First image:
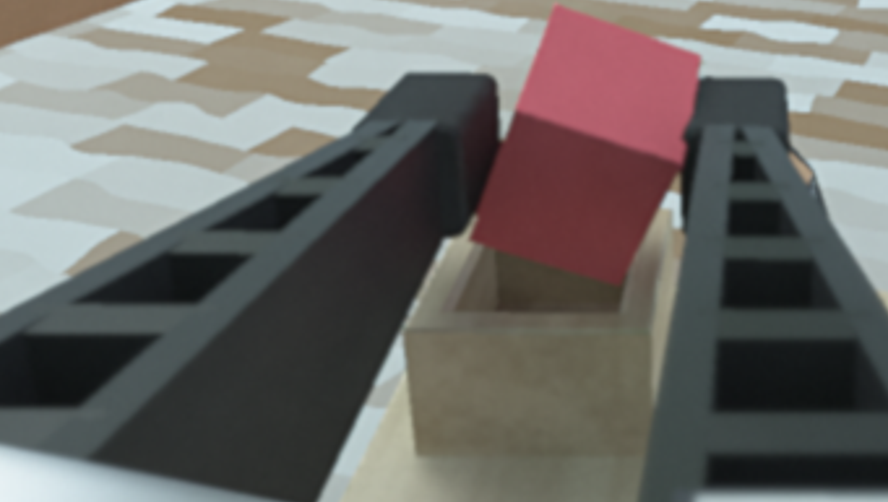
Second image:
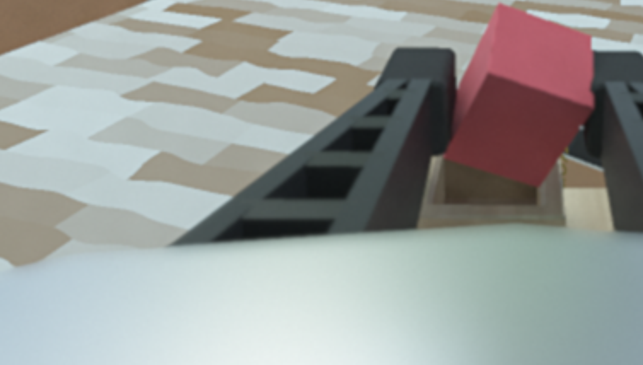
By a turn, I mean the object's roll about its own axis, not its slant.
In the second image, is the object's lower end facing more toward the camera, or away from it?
away

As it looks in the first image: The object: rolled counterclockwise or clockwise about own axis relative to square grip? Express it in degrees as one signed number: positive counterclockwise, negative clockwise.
-3.7

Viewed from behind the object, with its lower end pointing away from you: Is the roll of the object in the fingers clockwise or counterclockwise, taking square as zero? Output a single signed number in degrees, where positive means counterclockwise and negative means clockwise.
-3.7

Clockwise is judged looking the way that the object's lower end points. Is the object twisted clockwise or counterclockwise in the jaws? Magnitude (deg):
clockwise, 3.7°
